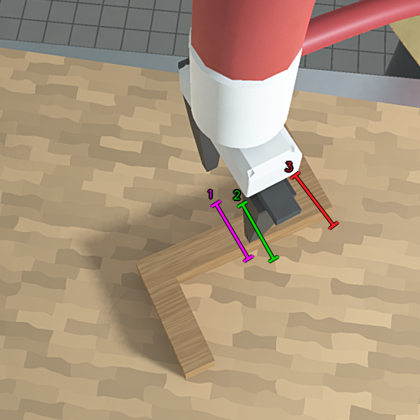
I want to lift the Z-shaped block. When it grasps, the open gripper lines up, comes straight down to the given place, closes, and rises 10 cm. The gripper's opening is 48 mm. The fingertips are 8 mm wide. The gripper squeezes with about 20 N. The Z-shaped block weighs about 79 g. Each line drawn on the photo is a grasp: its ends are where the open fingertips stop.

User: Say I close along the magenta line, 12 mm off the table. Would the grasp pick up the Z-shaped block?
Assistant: Yes.
